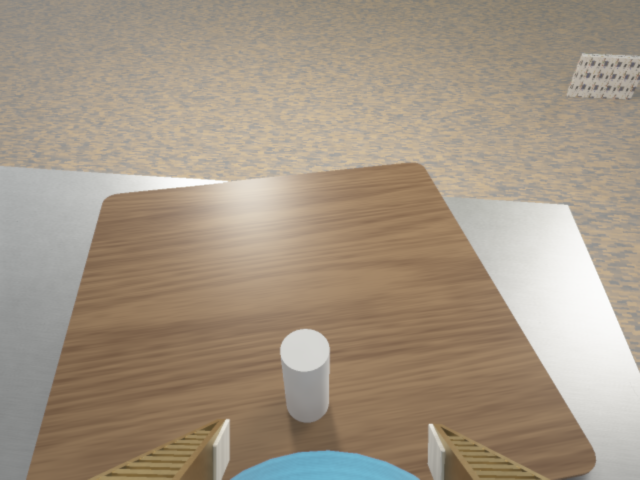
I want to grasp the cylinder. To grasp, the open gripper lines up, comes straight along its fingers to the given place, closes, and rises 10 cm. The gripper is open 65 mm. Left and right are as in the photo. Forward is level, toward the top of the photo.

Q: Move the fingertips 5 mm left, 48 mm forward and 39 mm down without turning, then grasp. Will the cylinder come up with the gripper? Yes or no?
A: No

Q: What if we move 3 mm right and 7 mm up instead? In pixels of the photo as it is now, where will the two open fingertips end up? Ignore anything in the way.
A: (234, 429) and (439, 434)

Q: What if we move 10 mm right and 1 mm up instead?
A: (259, 438) and (458, 442)

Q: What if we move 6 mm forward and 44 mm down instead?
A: (247, 471) and (408, 475)

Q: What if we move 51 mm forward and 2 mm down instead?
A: (248, 317) and (405, 320)

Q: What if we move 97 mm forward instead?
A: (258, 238) and (393, 240)

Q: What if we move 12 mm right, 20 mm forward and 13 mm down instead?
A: (273, 400) and (444, 404)

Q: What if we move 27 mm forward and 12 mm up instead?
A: (236, 349) and (420, 353)

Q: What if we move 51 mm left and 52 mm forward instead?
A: (124, 313) and (281, 316)
